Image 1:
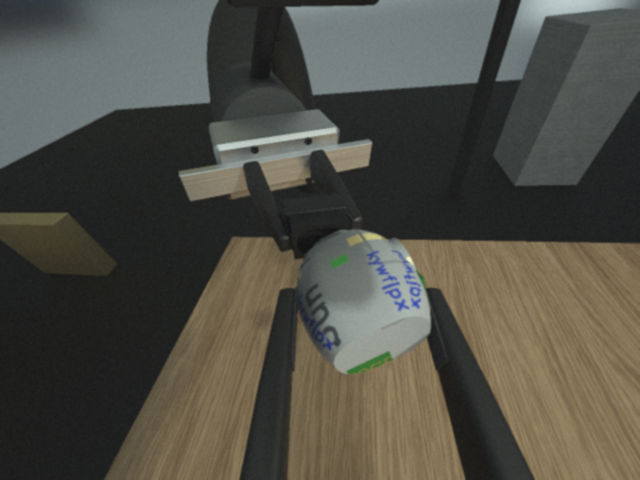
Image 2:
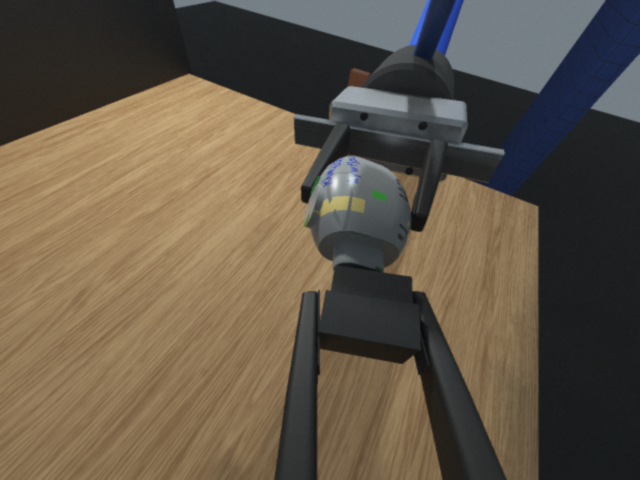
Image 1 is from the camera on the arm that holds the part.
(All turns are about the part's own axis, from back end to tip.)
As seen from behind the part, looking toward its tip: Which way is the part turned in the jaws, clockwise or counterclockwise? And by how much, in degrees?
22° counterclockwise
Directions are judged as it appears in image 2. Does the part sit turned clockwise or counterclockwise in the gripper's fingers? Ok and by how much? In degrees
22° clockwise
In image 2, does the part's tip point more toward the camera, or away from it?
toward
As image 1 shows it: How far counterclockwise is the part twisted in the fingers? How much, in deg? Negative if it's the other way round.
22
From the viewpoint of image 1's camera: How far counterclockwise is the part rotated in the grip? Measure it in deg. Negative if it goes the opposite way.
22
